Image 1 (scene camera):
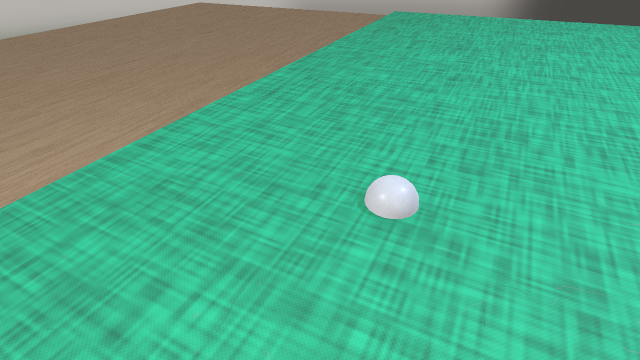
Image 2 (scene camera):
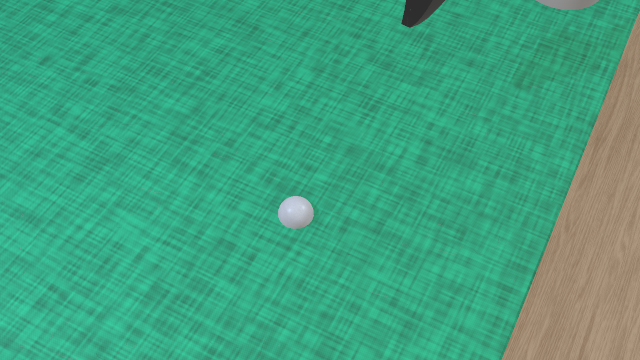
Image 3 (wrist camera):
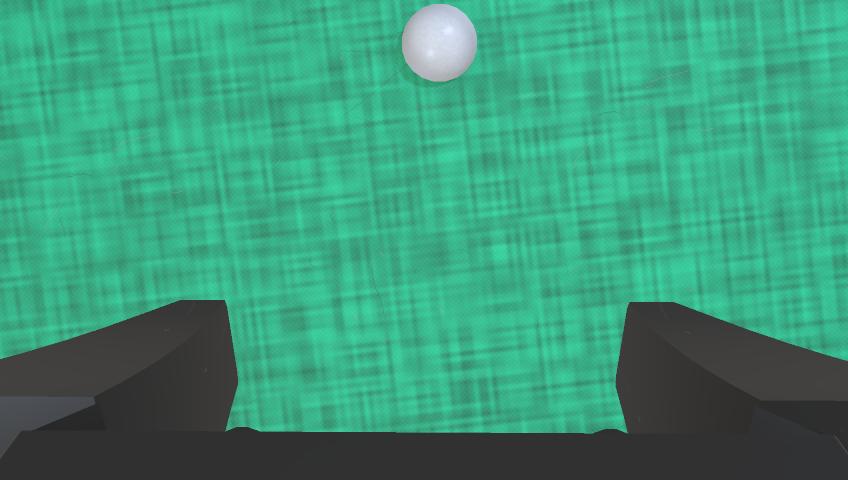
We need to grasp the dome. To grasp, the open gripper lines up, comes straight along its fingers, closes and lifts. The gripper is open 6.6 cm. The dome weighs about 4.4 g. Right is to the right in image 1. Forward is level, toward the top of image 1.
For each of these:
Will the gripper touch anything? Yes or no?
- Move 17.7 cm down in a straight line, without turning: Yes
